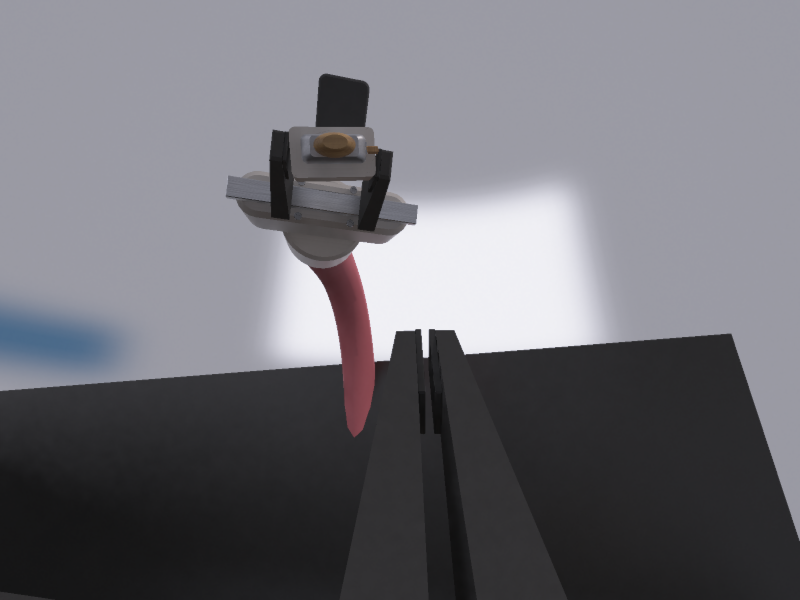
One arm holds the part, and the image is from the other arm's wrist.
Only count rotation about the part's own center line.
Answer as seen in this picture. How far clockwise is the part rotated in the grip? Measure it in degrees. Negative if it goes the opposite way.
-10
